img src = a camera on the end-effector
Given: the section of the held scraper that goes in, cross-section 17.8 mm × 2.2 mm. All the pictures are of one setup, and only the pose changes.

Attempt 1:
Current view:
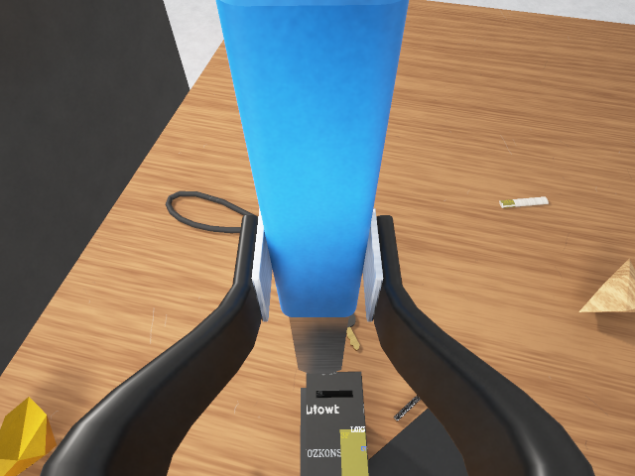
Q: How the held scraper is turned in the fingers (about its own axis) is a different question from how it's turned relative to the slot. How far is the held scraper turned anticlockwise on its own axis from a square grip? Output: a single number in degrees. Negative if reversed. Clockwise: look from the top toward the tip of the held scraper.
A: 0

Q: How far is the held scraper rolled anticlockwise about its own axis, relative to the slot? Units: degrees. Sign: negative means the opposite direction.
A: -1

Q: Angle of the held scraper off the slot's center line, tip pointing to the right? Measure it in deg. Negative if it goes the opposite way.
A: 1

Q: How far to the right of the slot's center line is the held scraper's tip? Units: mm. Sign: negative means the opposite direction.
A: -8
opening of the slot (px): (334, 393)
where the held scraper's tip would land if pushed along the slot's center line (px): (319, 397)

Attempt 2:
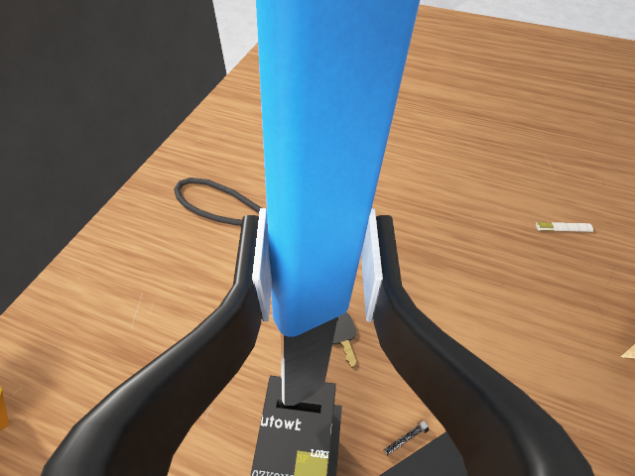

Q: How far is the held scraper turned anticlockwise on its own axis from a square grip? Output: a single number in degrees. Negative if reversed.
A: 29

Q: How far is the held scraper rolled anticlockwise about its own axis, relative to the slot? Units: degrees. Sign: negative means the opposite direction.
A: 35

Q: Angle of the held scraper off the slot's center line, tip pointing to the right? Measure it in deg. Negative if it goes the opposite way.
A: -3

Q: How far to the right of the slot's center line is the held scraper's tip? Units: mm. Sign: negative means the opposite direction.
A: 2
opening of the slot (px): (298, 405)
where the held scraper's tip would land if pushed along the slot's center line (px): (303, 404)

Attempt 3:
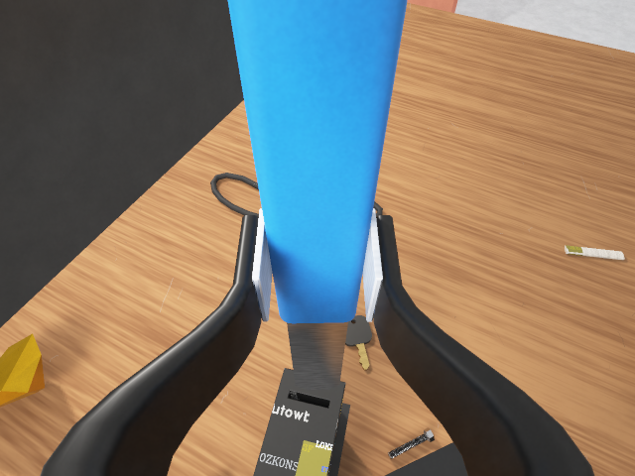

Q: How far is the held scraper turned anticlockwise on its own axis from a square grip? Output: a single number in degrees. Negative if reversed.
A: 1

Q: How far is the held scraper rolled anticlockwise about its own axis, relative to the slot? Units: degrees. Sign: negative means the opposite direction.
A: 14

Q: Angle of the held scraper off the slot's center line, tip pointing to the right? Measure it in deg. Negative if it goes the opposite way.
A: 0

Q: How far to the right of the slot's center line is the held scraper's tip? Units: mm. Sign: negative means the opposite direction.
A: 4
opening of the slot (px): (309, 399)
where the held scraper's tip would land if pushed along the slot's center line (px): (317, 401)

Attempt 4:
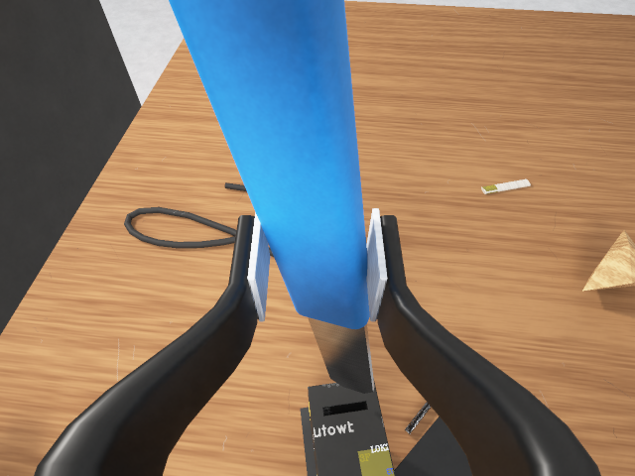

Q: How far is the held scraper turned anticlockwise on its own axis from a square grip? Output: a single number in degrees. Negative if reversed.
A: -20

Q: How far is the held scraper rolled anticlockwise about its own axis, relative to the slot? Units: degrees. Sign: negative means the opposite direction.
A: -28

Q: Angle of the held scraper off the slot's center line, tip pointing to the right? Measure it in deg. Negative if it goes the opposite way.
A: 8

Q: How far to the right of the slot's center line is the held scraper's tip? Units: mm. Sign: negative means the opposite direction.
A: 2
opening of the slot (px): (345, 408)
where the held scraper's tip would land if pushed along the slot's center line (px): (351, 396)

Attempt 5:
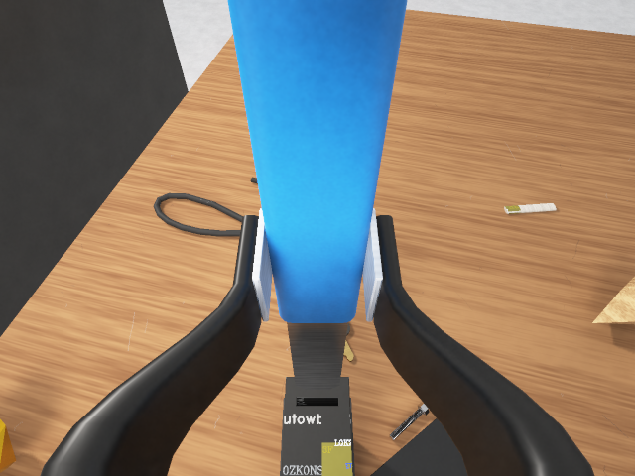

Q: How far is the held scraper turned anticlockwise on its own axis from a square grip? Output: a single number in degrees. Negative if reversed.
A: 0

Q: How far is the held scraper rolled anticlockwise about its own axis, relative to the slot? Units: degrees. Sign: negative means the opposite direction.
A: 0

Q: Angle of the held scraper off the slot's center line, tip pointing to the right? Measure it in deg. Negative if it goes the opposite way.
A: 0

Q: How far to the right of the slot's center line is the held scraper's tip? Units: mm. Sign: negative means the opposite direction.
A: 0
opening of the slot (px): (317, 401)
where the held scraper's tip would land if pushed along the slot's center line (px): (317, 401)

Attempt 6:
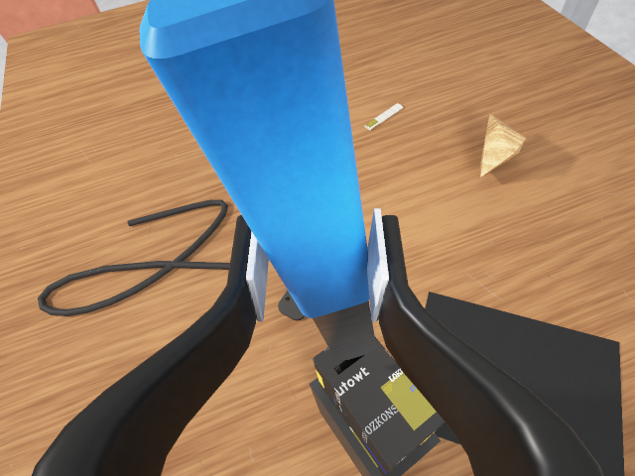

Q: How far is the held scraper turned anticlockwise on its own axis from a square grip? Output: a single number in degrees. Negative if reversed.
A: 14

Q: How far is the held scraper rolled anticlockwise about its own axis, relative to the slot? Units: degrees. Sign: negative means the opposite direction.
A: -21

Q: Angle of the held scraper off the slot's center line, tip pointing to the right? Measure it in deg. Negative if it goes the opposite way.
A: 5

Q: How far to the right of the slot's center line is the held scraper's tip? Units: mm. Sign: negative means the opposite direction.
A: 2
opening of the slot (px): (353, 358)
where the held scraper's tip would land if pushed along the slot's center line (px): (357, 363)

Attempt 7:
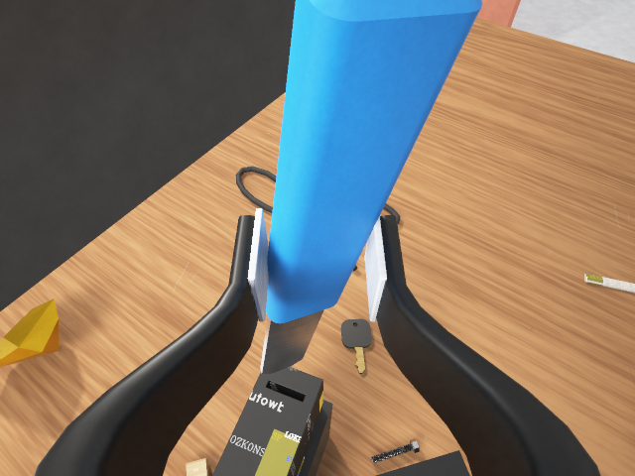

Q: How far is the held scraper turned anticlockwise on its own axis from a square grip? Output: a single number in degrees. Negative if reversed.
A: 22

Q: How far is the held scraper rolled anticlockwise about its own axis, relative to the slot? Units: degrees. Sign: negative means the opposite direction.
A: 44

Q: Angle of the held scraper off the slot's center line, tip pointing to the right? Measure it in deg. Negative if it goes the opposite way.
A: -8

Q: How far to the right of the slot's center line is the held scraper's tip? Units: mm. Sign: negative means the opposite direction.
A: 0
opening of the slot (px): (285, 390)
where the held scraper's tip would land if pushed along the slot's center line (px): (283, 387)

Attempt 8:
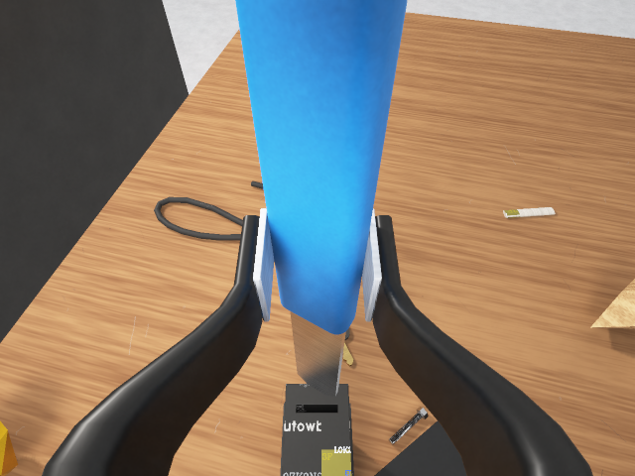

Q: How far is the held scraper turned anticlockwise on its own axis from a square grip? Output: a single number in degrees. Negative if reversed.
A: -31

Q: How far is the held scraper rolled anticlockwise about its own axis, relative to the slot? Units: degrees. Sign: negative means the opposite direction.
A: -31

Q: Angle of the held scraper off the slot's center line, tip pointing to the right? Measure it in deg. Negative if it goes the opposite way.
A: 0

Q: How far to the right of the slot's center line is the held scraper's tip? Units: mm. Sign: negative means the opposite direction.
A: 0
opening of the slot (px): (317, 408)
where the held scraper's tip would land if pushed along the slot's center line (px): (317, 403)
